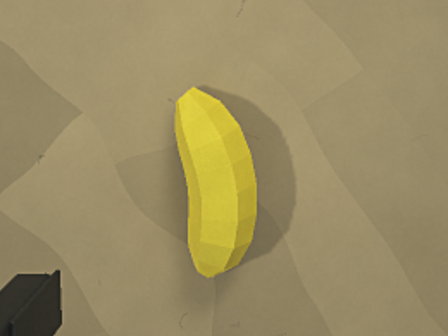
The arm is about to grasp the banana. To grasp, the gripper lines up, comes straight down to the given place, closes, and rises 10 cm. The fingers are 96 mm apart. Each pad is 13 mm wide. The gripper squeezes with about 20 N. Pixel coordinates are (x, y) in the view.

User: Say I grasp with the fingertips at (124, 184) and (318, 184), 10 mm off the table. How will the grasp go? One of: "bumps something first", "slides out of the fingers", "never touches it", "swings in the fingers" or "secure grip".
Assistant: secure grip
